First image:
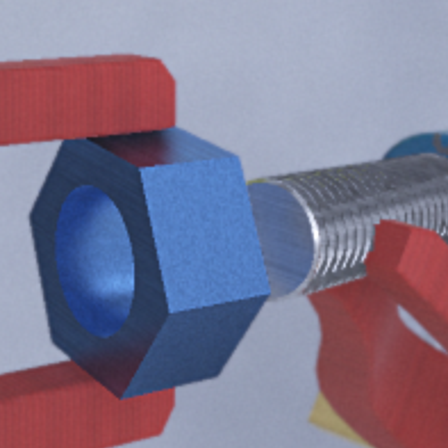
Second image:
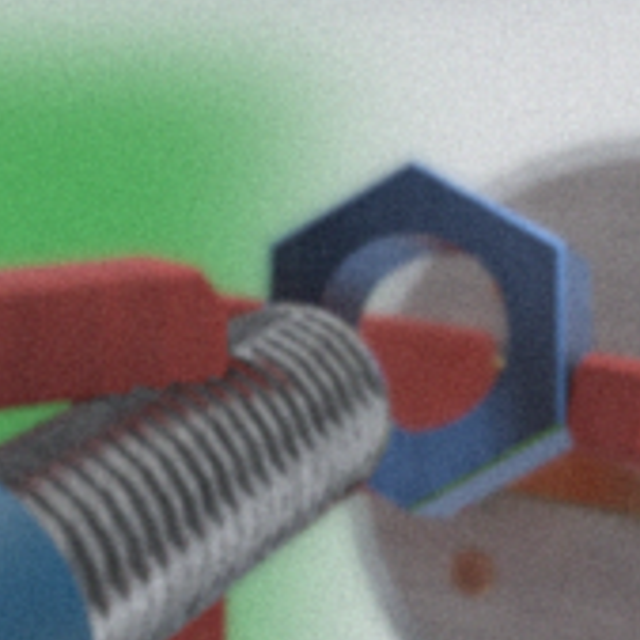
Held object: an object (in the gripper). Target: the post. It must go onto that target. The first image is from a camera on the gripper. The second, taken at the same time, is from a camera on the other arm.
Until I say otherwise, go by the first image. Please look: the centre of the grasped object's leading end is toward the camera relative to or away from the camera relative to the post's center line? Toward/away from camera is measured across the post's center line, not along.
Toward
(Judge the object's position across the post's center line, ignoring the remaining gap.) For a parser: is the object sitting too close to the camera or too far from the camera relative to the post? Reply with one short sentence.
It is too close to the camera.
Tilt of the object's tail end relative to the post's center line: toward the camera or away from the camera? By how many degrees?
Away, 20°
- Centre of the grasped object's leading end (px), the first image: [192, 244]
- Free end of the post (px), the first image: [264, 240]
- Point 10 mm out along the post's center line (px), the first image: [207, 252]
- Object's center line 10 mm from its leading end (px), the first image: [95, 260]
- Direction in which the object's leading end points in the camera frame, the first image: [0.85, 0.00, 0.53]
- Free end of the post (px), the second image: [298, 401]
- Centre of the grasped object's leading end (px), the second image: [409, 331]
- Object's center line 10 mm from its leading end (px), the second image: [446, 346]
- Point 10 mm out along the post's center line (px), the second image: [363, 360]
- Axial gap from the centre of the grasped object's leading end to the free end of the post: 14.2 mm
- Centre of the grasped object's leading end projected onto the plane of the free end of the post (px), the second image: [322, 388]
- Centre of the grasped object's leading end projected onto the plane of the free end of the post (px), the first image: [274, 226]
